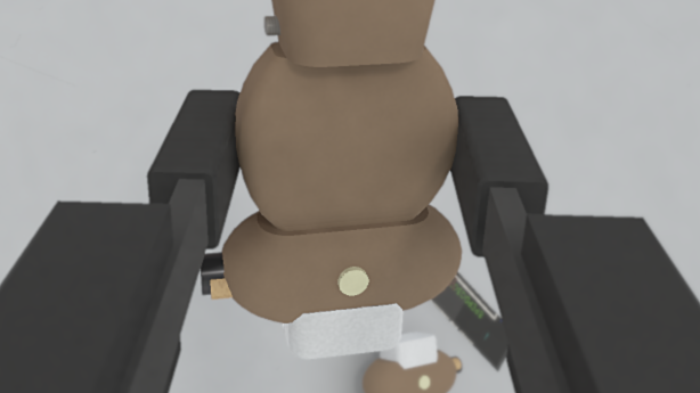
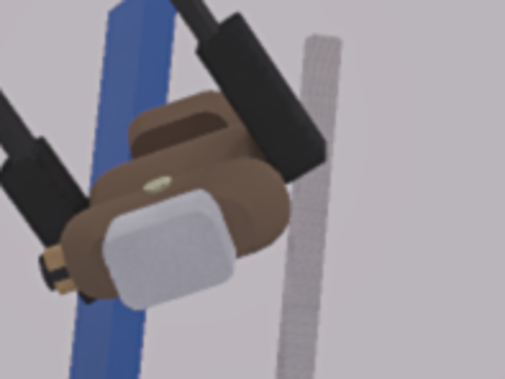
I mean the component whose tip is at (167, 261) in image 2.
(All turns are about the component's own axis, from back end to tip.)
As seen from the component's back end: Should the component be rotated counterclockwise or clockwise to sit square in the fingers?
clockwise
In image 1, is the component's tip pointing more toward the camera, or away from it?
away
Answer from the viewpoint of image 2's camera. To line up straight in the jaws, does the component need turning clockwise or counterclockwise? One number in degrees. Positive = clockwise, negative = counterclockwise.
-13.0
